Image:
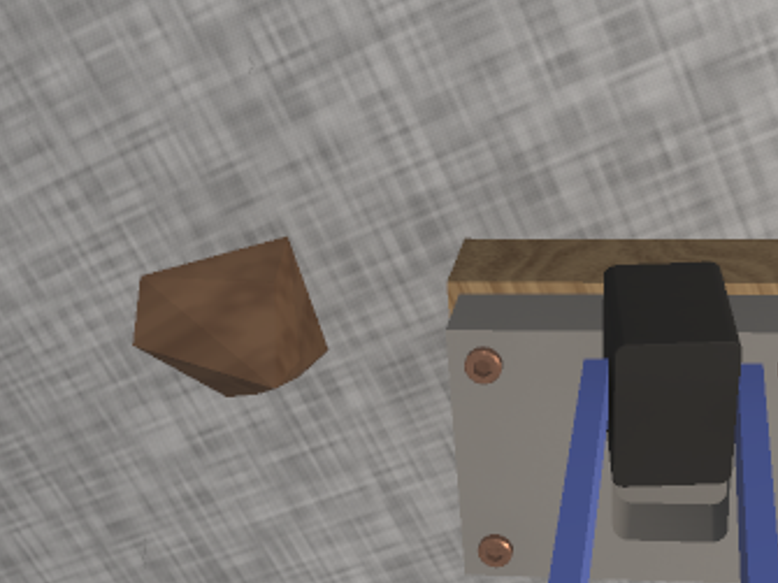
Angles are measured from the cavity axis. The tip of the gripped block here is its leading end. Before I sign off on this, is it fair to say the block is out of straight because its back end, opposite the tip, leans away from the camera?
Yes
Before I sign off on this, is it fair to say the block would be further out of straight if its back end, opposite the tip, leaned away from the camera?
Yes
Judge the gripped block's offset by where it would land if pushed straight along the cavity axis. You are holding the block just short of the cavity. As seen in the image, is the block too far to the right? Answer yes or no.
No
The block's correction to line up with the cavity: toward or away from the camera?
Away
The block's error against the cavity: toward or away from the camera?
Toward
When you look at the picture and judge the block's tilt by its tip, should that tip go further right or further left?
The tip should go further right.
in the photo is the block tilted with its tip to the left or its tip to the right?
left
